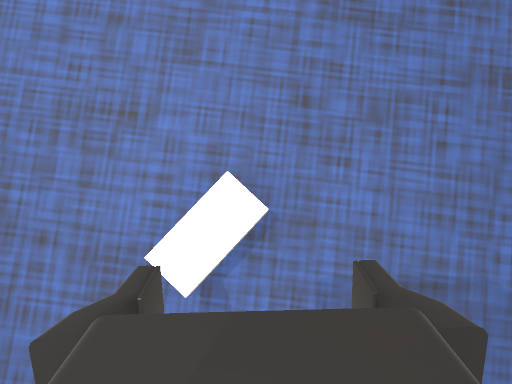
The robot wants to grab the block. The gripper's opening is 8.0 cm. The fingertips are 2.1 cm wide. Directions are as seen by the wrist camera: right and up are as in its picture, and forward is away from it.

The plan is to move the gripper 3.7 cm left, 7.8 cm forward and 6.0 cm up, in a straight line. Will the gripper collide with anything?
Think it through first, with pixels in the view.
Path of the gripper's tip: (257, 286) to (198, 159)
Height above the table: 8.8 cm to 1.7 cm
Nothing is in the way.
Answer: No.

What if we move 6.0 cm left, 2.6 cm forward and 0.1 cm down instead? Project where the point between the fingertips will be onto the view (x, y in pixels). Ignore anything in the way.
(134, 274)

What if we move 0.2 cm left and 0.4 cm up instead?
(253, 275)
